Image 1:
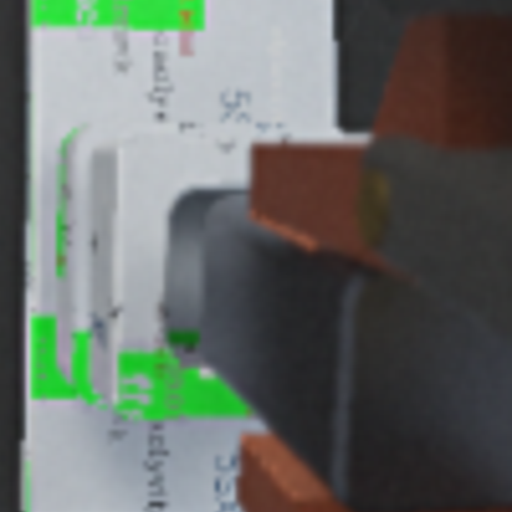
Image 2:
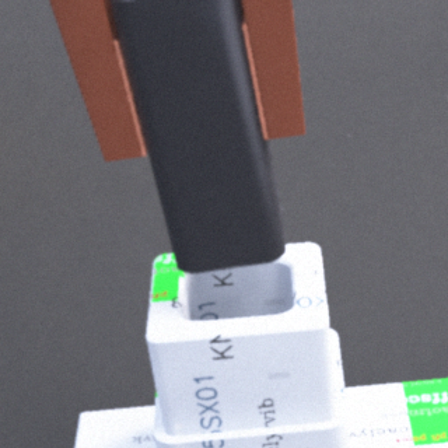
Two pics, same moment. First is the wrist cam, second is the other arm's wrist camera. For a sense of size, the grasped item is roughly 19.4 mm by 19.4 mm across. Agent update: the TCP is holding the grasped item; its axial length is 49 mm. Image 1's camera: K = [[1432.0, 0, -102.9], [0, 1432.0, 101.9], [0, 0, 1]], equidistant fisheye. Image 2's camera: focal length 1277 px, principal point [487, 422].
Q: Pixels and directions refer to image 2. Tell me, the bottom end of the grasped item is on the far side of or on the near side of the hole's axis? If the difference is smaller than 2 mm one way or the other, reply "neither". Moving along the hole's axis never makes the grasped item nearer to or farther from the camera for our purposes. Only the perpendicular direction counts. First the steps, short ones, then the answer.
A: Image 2: tip at [232, 244], hole at [237, 288]
Image 1: tip at [289, 285], hole at [256, 279]
Let g be the gap along the axis, d the offset away from image 2's camera, and s the offset to the right in image 2
s ≈ 0.1 mm
In image 2 it looks 7.9 mm out along the axis: 0.87 g + 0.5 d = 7.9
In image 1 it looks 3.5 mm out along the axis: 0.27 g - 0.9 d - 0.36 s = 3.5
Solving: g = 9.7 mm, d = -1.0 mm
Answer: neither
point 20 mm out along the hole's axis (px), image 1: [307, 295]
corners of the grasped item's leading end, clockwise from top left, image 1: [209, 200], [372, 199], [365, 365], [203, 370]
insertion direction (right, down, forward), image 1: [-0.01, 0.04, 1.00]
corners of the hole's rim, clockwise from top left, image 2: [183, 266], [290, 257], [294, 311], [180, 321]
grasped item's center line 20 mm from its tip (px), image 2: [209, 141]
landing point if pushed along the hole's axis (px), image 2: [238, 291]
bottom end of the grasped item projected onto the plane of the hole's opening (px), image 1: [265, 277]
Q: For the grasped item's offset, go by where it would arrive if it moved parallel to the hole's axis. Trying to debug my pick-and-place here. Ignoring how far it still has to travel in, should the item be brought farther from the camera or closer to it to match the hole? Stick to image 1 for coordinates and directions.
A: Closer
